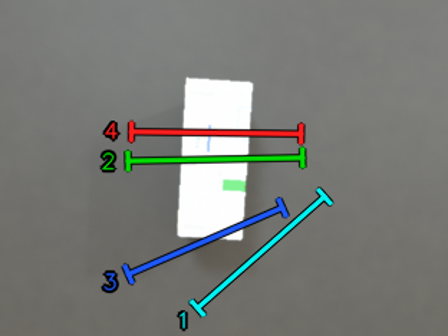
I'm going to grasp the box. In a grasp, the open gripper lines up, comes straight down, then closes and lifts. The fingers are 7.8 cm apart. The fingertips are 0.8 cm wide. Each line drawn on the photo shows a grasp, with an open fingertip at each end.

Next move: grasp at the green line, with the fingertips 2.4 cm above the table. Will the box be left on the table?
No.
